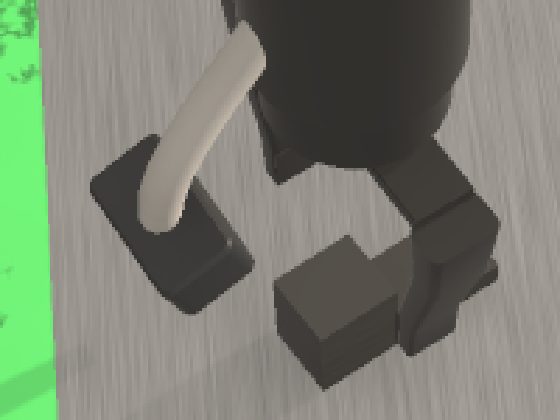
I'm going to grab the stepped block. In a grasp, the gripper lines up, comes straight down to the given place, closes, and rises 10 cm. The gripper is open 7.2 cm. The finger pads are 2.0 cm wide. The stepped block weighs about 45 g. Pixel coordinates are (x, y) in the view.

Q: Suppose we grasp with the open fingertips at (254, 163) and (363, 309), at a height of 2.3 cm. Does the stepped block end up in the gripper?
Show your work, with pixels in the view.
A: Way in: a finger hits the stepped block at (340, 302).
Answer: No
